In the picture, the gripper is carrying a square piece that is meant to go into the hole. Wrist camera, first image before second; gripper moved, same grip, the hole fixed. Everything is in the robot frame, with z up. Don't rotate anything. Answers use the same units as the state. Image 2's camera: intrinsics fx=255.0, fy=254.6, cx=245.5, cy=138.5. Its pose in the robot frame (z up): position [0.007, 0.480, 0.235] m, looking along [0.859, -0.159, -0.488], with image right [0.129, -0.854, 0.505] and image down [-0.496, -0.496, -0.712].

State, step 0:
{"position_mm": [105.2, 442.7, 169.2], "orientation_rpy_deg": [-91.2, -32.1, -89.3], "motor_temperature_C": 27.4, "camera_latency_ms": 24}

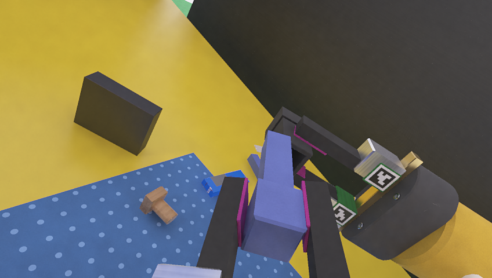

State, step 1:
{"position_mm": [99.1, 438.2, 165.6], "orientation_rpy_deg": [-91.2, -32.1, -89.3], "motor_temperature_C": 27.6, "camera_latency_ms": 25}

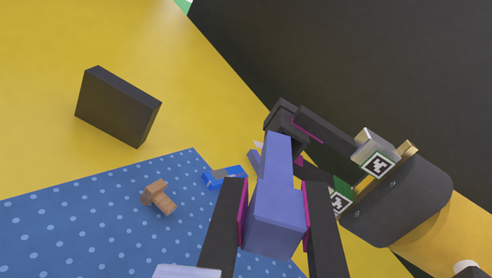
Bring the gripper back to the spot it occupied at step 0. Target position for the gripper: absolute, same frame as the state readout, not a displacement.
[105.2, 442.7, 169.2]
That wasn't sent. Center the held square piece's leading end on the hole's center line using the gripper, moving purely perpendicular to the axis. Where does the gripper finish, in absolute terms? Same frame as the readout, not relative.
[99.0, 428.3, 162.5]
